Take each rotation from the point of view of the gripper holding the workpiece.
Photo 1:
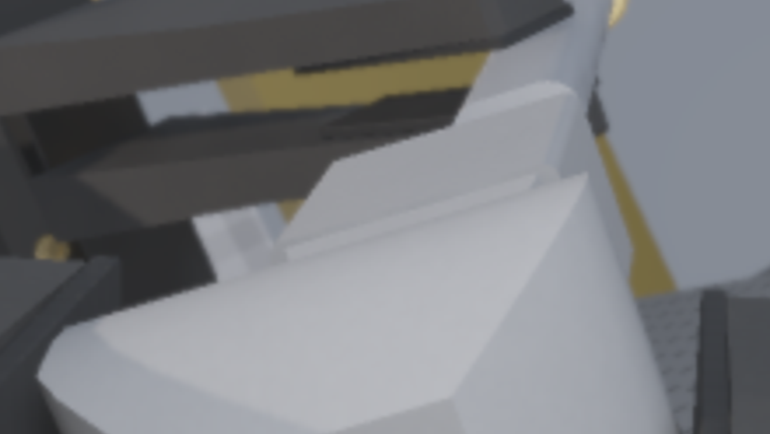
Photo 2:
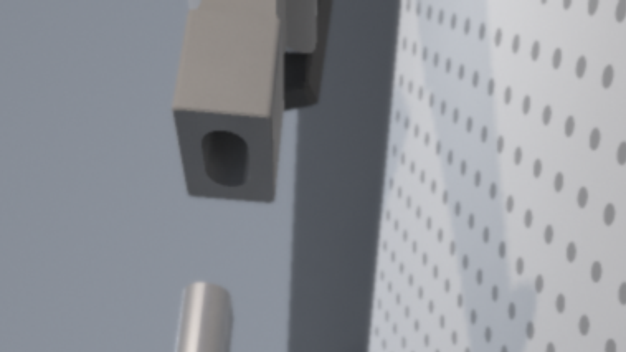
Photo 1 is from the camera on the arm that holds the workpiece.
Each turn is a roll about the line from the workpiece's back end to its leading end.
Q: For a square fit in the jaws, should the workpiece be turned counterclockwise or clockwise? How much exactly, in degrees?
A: 21 degrees clockwise
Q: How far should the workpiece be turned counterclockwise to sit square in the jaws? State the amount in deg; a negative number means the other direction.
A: -21
